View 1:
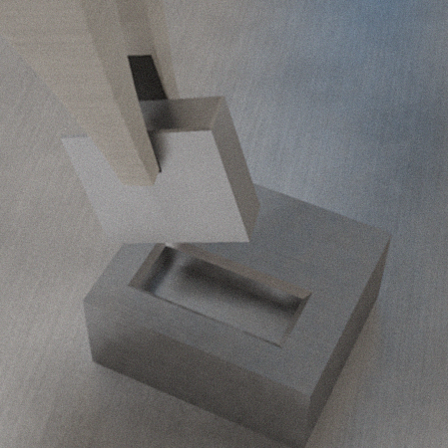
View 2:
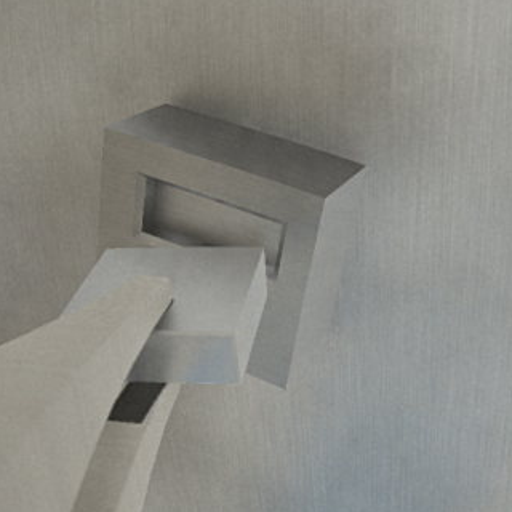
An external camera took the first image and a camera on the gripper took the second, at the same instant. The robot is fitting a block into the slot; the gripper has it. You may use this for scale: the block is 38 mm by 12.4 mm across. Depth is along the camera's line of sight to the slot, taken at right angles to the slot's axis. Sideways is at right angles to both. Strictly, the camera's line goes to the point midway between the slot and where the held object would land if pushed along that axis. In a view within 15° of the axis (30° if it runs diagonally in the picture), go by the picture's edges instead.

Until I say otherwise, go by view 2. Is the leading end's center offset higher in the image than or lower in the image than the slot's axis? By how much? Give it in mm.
5.5 mm lower
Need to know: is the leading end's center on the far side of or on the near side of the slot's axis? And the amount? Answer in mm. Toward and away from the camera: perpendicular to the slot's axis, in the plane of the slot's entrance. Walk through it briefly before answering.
View 2: leading end at [186, 270], slot at [204, 230]
View 1: leading end at [185, 227], slot at [220, 288]
Let g be the gap along the axis, d the offset away from view 2's camera, and s the offset downward in view 2
s ≈ 5.5 mm
In view 2 it looks 8.5 mm out along the axis: 0.61 g + 0.79 d - 0.02 s = 8.5
In view 1 it looks -9.1 mm across the axis (right is positive): 0.92 d - 0.4 s = -9.1
Solving: g = 23.8 mm, d = -7.5 mm
So: 7.5 mm to the near side
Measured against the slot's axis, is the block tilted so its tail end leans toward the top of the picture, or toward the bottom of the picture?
down
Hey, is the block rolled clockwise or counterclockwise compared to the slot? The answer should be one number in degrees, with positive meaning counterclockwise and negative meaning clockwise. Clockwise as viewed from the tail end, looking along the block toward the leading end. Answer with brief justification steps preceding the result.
Across its leading end, its midline runs from [114, 270] to [263, 270]
Matched to the slot, that would run from [113, 255] to [263, 285]
So it's rolled about 12° counterclockwise
So: 12
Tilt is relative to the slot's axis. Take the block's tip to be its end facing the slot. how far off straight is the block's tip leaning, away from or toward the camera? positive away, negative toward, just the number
+11°
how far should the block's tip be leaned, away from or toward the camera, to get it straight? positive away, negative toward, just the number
-11°
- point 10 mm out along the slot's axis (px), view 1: [220, 266]
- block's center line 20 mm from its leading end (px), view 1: [161, 167]
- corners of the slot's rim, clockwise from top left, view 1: [165, 241], [303, 294], [278, 340], [137, 283]
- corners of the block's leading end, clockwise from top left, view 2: [110, 249], [262, 248], [265, 291], [118, 290]
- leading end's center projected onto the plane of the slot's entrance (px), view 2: [234, 234]
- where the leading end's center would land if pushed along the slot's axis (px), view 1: [186, 282]
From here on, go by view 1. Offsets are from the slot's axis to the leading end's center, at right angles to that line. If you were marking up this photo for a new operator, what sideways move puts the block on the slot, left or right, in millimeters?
Right, 9.0 mm
